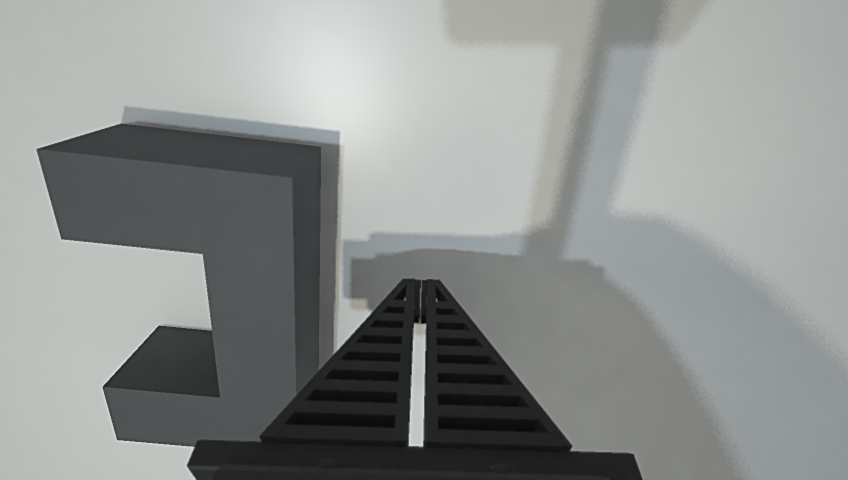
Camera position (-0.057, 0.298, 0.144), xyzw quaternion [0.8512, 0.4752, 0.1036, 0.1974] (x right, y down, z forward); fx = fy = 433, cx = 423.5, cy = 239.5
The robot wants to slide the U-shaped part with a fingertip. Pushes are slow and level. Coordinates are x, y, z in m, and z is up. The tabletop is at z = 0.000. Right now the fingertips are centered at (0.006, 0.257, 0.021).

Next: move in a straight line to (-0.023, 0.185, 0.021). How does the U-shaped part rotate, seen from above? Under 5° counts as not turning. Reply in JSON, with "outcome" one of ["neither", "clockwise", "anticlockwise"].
{"outcome": "neither"}

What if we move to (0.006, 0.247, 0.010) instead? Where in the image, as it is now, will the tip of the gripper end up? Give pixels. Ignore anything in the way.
(399, 278)

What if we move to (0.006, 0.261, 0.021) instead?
(433, 276)
